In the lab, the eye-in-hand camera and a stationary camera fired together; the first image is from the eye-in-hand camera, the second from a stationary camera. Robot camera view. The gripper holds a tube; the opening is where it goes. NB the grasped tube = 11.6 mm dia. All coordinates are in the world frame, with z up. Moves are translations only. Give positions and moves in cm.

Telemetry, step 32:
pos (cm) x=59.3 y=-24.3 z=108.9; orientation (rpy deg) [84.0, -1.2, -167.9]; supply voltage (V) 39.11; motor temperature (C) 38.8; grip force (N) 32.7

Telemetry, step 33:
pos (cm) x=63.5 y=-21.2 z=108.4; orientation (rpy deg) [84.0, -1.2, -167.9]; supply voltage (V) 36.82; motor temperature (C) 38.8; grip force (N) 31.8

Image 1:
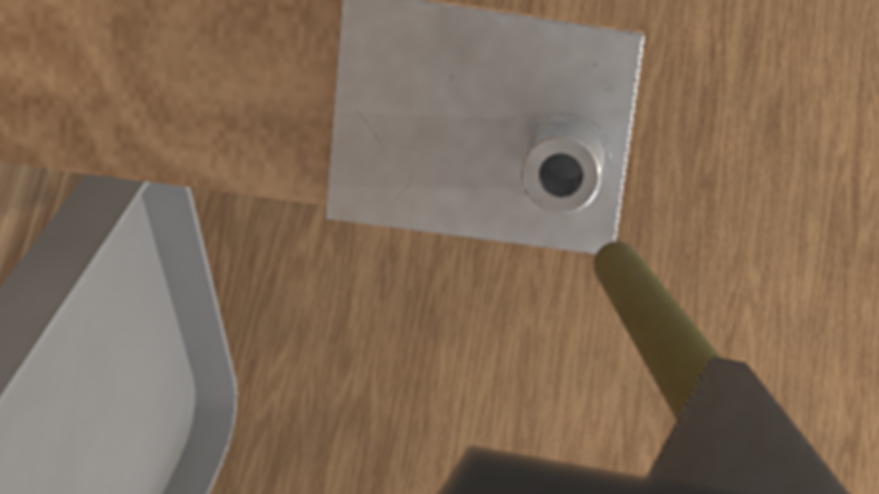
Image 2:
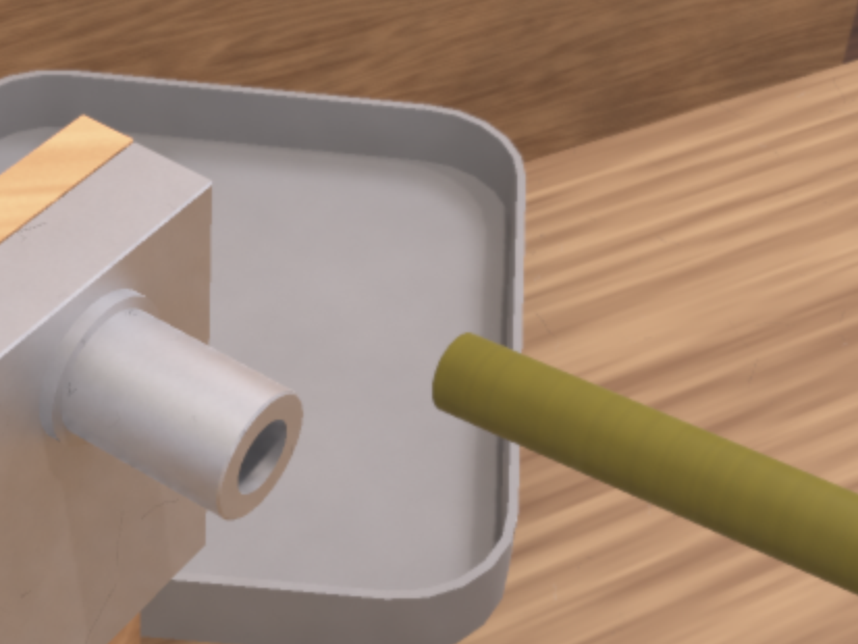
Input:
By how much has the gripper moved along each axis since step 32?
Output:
x=4.2 y=3.1 z=-0.5
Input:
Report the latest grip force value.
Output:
31.8 N
